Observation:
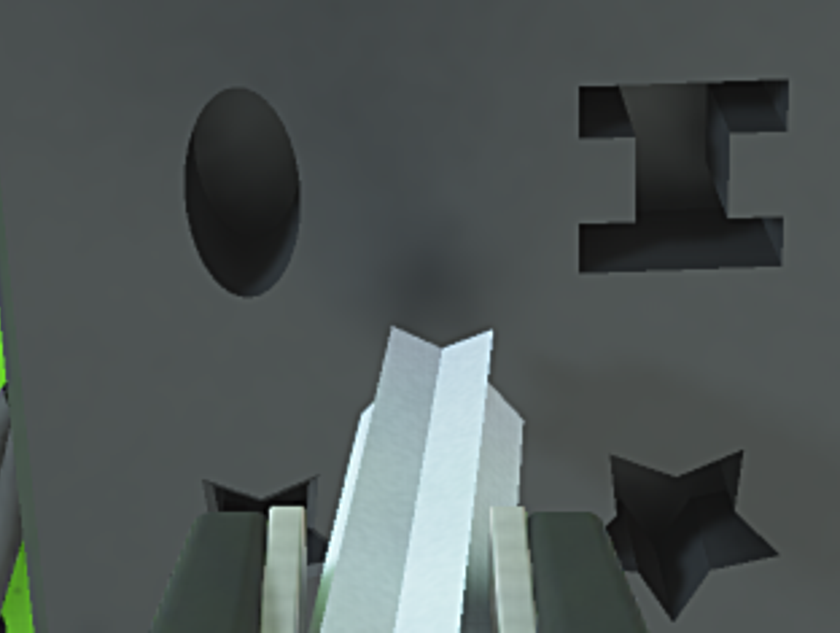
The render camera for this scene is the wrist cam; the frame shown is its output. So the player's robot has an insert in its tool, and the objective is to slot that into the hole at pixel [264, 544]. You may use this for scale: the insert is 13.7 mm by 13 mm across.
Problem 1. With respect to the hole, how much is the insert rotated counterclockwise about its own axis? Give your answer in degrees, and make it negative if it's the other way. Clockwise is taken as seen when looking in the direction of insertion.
-1
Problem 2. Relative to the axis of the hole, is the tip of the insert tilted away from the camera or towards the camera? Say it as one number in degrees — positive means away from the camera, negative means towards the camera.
7
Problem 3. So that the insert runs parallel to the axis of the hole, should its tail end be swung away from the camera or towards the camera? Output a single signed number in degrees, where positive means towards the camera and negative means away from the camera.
-7
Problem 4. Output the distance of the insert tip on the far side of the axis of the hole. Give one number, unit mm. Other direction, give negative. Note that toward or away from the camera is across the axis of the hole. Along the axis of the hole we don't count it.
-21
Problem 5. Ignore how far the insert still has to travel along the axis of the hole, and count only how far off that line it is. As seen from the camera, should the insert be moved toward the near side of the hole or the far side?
far
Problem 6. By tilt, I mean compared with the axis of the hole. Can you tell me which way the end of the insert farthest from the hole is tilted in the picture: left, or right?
Left
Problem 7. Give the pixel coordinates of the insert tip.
[442, 392]
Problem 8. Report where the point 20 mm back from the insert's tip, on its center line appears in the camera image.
[424, 503]
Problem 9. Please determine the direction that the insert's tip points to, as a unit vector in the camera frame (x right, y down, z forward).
[0.11, -0.23, 0.97]
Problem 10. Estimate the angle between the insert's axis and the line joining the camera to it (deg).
24
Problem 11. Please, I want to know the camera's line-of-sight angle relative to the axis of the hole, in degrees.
35
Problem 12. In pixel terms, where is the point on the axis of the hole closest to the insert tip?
[261, 600]
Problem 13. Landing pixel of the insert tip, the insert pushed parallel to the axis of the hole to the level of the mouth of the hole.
[437, 343]
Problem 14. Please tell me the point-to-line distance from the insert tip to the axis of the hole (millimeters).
26
